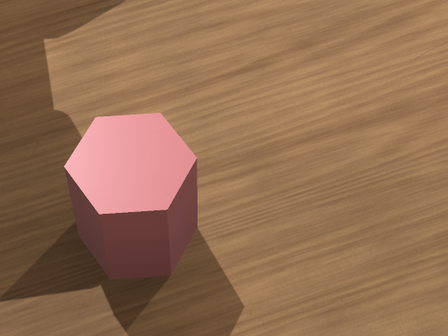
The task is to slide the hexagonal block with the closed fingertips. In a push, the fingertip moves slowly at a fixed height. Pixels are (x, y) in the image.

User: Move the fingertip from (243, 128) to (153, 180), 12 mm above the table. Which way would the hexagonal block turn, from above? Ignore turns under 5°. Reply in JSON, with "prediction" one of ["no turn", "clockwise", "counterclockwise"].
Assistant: {"prediction": "counterclockwise"}
